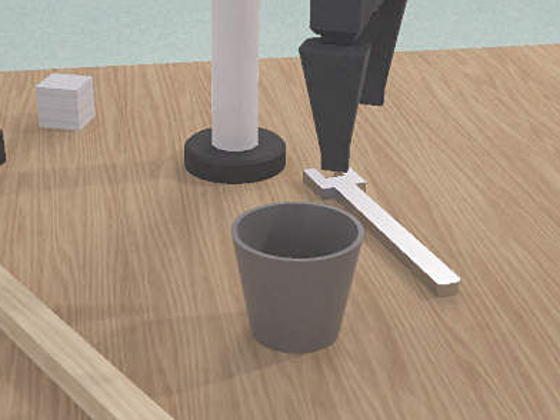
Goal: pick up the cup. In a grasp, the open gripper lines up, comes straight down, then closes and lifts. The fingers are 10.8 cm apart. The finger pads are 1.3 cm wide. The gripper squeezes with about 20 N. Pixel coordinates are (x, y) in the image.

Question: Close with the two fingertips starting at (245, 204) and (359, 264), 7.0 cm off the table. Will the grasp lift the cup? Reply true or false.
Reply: true
